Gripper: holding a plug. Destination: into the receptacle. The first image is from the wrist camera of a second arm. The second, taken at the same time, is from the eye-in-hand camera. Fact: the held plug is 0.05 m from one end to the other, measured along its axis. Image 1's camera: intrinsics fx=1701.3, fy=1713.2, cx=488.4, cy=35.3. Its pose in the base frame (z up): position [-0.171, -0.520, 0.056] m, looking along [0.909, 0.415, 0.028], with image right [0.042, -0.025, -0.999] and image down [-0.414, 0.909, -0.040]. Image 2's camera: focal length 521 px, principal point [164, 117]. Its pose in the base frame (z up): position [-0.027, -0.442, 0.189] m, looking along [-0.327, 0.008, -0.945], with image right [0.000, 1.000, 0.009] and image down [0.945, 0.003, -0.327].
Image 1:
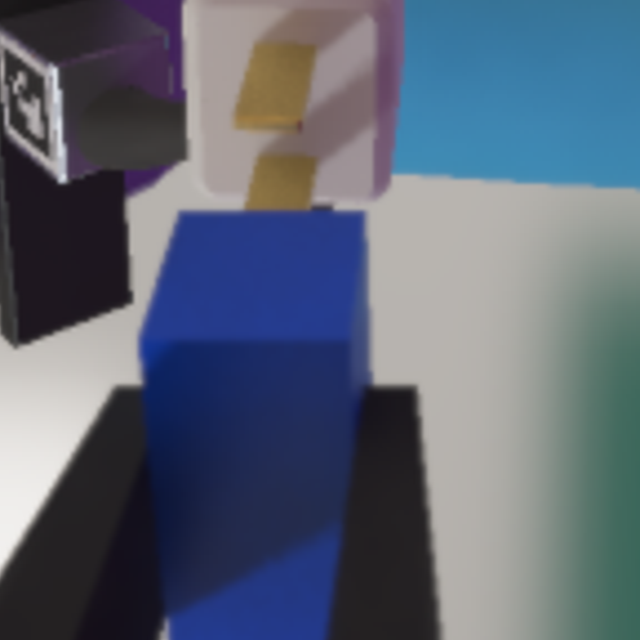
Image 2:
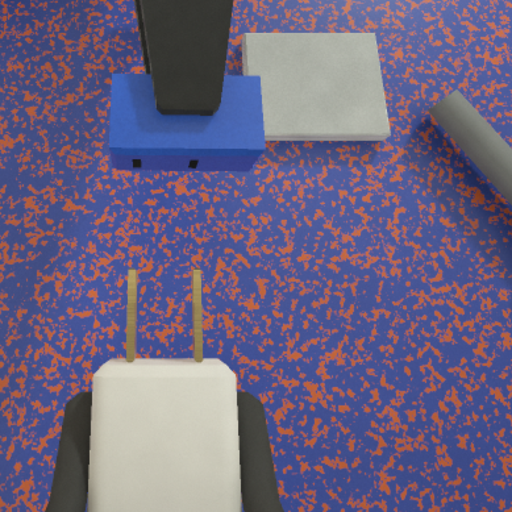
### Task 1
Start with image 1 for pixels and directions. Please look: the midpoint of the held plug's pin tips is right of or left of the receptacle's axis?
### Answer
left
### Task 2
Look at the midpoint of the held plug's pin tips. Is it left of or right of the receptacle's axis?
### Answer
left
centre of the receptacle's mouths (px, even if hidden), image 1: [285, 332]
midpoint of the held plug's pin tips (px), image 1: [267, 186]
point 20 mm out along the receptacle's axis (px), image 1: [309, 207]
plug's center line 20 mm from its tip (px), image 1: [290, 91]
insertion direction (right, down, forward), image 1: [0.00, 0.42, -0.91]
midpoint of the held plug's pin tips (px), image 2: [164, 269]
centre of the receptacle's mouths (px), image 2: [165, 163]
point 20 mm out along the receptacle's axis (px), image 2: [165, 255]
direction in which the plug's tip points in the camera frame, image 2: [0.00, -0.93, 0.37]
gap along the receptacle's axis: 23.3 mm
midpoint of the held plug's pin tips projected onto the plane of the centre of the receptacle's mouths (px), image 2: [164, 158]
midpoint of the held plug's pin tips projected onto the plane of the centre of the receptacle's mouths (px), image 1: [234, 329]
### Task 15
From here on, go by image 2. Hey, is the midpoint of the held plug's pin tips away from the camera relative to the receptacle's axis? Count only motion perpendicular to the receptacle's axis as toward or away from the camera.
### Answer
no
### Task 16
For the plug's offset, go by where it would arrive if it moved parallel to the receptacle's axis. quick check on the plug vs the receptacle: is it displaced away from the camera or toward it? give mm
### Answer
toward the camera, 4.2 mm
